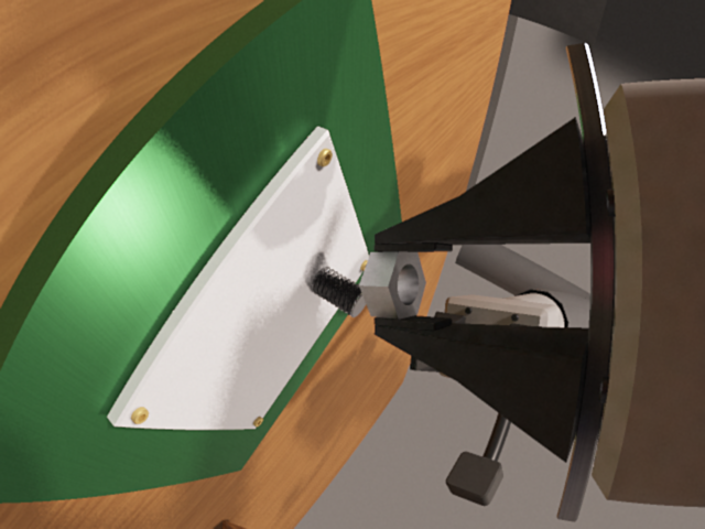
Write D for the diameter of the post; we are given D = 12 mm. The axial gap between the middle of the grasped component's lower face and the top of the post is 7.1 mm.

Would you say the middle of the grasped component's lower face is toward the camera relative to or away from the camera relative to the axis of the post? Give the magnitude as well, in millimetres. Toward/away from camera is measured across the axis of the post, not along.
toward, 17.7 mm
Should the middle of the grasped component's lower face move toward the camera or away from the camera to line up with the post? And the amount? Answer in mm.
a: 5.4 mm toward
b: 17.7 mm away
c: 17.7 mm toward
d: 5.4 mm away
b
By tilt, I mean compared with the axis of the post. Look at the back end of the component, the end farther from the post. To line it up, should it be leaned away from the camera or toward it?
Away
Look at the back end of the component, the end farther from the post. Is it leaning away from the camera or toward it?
Toward it
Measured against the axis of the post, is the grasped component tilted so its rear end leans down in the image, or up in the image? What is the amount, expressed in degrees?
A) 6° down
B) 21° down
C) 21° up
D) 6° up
C
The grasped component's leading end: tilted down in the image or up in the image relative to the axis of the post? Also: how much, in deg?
down, 21°
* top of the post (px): (361, 304)
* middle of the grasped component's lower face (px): (380, 283)
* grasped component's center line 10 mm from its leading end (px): (408, 284)
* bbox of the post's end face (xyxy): [352, 290, 370, 317]
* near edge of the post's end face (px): (357, 302)
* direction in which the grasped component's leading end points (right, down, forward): [-0.77, 0.00, 0.63]
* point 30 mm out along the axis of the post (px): (433, 346)
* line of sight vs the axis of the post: 74°
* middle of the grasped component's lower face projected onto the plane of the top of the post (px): (361, 272)
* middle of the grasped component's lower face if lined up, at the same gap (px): (377, 313)
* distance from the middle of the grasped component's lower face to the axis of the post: 19.9 mm
